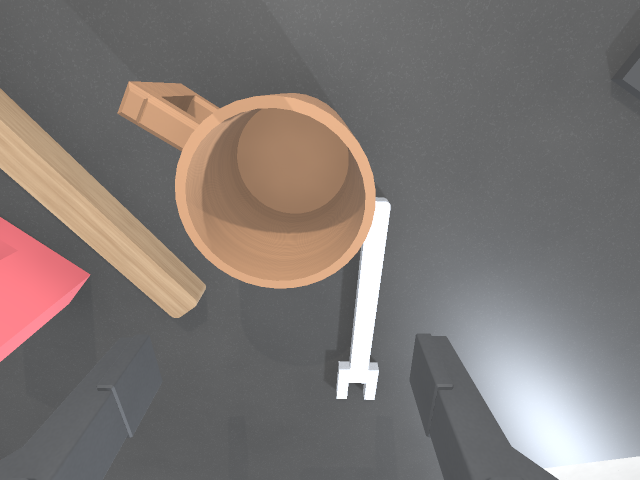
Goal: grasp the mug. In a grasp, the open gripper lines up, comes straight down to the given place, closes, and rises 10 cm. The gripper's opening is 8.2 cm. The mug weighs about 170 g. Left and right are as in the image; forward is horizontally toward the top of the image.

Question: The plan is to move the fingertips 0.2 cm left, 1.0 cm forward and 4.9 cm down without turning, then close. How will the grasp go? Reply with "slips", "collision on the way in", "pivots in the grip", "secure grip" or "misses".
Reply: slips

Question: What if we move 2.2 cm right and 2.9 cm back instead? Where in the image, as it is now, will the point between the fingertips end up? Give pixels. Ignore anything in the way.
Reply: (350, 420)

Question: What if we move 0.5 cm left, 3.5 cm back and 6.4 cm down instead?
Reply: (289, 318)
